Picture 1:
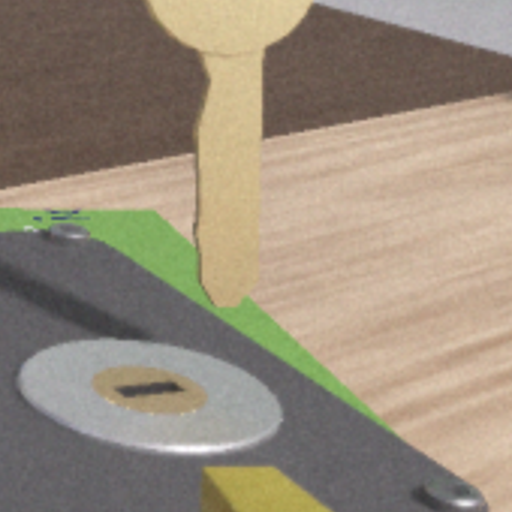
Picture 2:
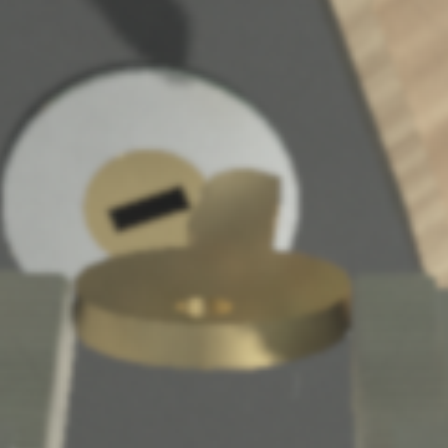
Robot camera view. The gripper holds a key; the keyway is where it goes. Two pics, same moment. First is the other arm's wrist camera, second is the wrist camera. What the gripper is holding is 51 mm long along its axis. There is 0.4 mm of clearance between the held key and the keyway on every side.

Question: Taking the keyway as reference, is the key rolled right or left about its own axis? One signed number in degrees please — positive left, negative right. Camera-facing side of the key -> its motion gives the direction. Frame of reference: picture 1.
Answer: 20
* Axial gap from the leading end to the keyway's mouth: 8.3 mm
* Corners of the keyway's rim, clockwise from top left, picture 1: [111, 387], [172, 381], [186, 391], [125, 398]
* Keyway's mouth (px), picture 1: [149, 389]
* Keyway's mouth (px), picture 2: [149, 209]
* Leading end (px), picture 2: [243, 180]
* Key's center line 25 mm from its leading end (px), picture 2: [225, 248]

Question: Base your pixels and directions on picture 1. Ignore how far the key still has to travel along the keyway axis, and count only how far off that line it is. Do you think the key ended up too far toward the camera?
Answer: No

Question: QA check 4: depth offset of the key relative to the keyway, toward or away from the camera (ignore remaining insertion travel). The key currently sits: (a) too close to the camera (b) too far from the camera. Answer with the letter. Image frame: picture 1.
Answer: b
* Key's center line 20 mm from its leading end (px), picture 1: [226, 137]
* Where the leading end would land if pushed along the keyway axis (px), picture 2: [240, 145]
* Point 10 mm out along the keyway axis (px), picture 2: [147, 253]
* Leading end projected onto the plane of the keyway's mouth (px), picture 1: [212, 369]

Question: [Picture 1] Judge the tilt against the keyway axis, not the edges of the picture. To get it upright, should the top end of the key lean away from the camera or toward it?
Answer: toward

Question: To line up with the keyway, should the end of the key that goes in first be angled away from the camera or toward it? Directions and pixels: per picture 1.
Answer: away

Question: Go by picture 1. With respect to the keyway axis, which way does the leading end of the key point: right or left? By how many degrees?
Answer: 9° right

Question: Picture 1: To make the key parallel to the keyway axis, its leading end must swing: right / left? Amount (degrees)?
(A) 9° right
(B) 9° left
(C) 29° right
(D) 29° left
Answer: B
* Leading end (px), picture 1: [223, 305]

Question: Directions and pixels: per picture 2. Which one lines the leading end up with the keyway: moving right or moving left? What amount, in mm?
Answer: 9.5 mm left

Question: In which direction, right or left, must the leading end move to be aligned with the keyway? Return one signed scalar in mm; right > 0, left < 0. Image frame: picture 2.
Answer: -9.5

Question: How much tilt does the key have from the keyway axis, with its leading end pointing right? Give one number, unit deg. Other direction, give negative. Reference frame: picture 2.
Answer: 5

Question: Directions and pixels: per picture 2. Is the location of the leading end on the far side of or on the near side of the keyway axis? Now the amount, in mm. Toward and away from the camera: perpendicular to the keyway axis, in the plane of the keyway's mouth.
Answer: 6.9 mm to the near side

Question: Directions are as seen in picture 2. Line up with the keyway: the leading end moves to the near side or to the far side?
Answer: Far side
